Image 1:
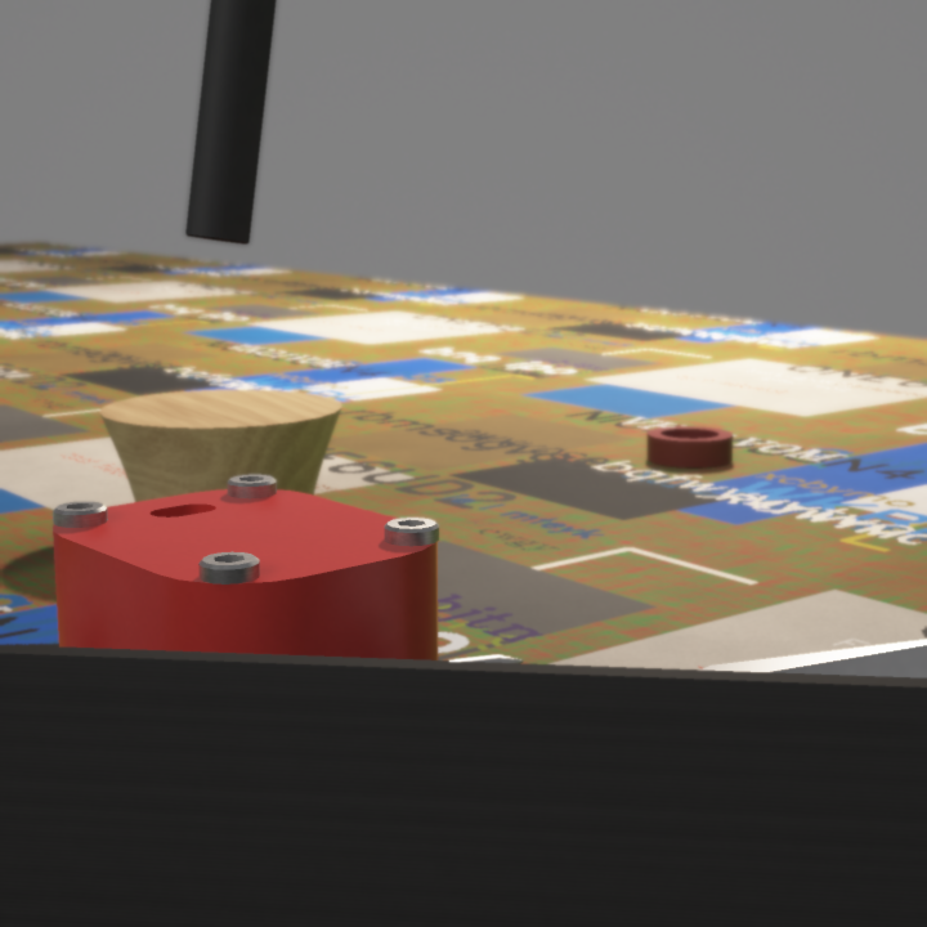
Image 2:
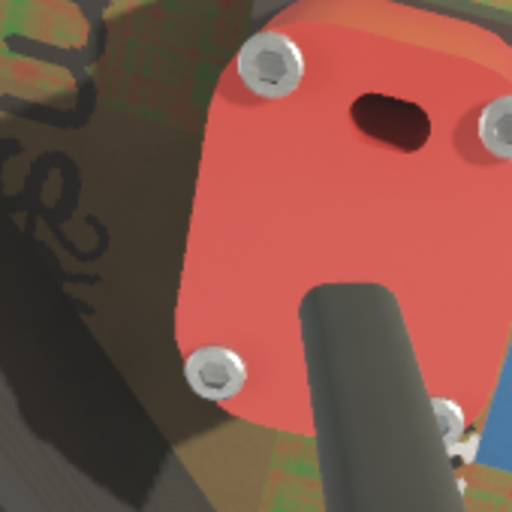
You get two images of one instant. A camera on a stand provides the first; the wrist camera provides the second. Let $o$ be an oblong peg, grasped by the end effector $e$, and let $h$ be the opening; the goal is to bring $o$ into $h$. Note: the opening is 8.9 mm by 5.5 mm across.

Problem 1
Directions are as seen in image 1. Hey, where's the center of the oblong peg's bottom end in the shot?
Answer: (217, 240)

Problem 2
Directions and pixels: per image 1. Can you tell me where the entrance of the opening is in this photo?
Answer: (183, 510)

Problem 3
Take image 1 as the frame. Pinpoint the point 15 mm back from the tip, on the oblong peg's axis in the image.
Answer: (231, 114)

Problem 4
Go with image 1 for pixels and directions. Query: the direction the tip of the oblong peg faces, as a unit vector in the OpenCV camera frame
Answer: [-0.12, 0.99, 0.09]

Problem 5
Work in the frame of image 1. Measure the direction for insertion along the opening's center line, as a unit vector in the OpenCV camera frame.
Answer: [0.00, 0.98, 0.19]

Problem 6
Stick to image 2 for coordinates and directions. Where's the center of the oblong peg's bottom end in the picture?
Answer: (349, 310)

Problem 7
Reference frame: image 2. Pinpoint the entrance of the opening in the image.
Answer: (389, 123)

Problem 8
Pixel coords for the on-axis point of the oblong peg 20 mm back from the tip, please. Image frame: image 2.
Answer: (370, 405)

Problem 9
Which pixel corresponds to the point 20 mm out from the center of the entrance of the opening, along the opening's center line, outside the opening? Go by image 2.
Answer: (377, 163)

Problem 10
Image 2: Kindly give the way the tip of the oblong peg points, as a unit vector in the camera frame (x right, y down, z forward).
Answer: [-0.18, -0.46, 0.87]

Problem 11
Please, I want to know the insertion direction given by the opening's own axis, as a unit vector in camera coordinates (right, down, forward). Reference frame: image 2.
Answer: [-0.03, -0.43, 0.90]

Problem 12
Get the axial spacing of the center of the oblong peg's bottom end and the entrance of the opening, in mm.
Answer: 34.8

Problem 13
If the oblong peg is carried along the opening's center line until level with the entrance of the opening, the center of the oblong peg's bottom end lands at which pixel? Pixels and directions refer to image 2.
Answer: (375, 211)

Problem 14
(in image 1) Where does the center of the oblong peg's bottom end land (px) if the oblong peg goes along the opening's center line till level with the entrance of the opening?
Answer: (226, 522)

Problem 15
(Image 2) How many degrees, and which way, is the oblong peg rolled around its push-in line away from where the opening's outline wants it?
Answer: 12° counterclockwise.

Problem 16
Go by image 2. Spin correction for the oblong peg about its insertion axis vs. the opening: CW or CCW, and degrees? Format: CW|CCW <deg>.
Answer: CW 12

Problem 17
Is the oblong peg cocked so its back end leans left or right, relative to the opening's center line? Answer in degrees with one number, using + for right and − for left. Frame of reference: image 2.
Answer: 9

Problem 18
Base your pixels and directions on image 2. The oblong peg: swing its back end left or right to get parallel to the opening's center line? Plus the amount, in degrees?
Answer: 9° left

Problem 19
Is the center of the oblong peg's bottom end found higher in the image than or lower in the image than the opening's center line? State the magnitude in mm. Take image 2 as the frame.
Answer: 9.3 mm lower

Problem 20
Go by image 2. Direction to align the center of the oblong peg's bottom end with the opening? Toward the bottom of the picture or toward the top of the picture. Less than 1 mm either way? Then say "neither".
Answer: Up

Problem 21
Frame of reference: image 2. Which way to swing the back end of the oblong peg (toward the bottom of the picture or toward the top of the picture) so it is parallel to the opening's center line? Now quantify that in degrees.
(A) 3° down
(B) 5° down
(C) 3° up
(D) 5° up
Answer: C

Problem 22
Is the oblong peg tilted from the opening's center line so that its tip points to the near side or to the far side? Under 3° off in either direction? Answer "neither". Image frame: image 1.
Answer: Near side

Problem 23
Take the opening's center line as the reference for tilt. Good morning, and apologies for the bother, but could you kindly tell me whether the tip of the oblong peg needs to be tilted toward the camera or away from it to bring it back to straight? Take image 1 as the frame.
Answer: Away

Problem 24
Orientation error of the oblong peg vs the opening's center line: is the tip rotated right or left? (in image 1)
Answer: Left

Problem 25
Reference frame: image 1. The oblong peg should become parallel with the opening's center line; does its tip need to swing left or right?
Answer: Right
